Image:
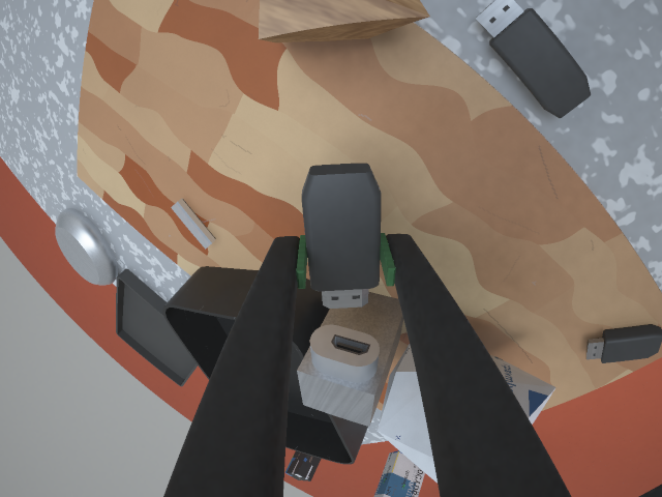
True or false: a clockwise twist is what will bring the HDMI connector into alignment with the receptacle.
True
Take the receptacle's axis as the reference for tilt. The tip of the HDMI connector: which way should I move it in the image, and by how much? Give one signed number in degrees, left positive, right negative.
2°
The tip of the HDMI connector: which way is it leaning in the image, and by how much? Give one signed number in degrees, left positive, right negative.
-2°
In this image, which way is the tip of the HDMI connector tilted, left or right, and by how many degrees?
Right, 2 degrees
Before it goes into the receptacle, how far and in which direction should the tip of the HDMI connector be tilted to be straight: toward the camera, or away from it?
6° away from the camera
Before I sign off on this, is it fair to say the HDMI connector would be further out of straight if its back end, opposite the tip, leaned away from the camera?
Yes
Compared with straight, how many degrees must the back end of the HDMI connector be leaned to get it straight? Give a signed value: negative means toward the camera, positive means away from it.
-6°
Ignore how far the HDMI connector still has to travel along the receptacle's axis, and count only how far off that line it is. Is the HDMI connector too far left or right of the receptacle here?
left
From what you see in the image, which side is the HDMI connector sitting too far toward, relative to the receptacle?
The left
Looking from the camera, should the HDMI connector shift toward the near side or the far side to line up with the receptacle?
Far side
